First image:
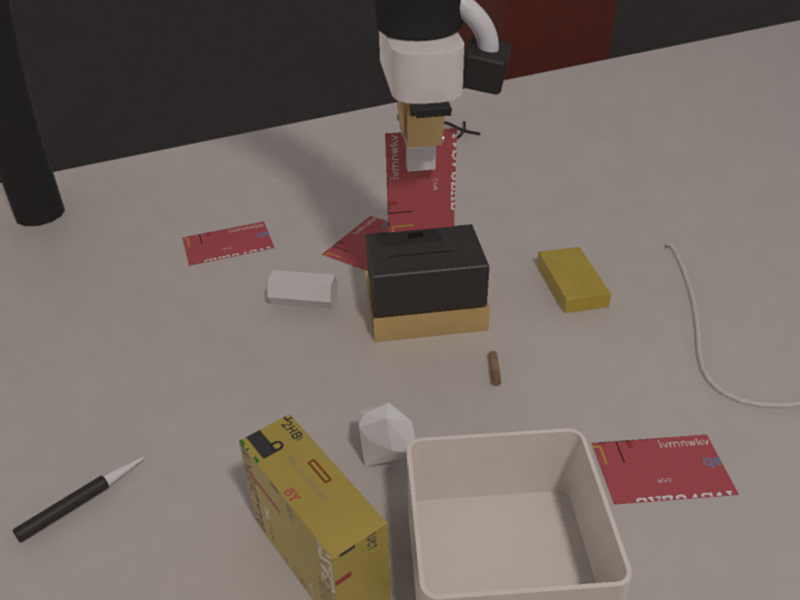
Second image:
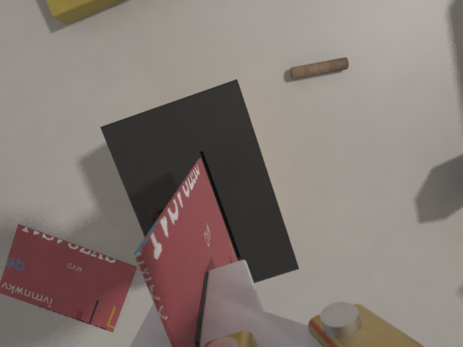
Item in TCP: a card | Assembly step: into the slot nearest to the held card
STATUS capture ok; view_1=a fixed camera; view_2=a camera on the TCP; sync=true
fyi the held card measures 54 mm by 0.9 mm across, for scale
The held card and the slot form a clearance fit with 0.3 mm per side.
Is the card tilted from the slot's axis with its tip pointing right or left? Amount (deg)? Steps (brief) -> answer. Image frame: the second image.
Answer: Tip at x=222, y=222
30 mm back along its center line: x=220, y=255
If it were straight, that would be at x=220, y=255
The difference has a component of 0.0 px right
At about 3.3 px/mm, that's 0.0 / 3.3 = 0.0 mm
Its rear end leans asin(0.0 / 30) = 0° that way
=> 0°
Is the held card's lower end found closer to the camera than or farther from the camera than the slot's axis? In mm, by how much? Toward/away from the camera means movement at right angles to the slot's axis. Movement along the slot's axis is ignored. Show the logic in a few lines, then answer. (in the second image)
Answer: The second image: tip at x=222, y=222, slot at x=220, y=206
The first image: tip at x=421, y=229, slot at x=420, y=253
Let g be the gap along the axis, d the offset away from the second image's camera, and s the offset to the right in the second image
s ≈ 1.5 mm
In the second image it looks 6.3 mm out along the axis: 0.28 g + 0.96 d - 0.02 s = 6.3
In the first image it looks 20.0 mm out along the axis: 0.83 g + 0.14 d - 0.54 s = 20.0
Solving: g = 25.2 mm, d = -0.8 mm
=> 0.8 mm closer
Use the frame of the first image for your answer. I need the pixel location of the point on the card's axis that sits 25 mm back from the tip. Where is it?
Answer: x=421, y=202
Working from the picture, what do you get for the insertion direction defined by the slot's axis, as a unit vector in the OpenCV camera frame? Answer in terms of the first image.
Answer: [0.02, 0.79, 0.61]
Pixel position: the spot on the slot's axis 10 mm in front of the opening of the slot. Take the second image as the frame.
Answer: x=220, y=212
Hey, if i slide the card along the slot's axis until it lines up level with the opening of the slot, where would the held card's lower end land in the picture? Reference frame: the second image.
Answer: x=224, y=204
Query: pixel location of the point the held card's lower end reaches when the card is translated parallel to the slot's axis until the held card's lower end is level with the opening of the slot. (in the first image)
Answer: x=421, y=255
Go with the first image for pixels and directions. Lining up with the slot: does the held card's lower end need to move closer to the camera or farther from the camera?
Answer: Farther
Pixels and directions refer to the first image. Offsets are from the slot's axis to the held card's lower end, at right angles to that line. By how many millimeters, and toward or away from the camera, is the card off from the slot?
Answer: 1.7 mm toward the camera.
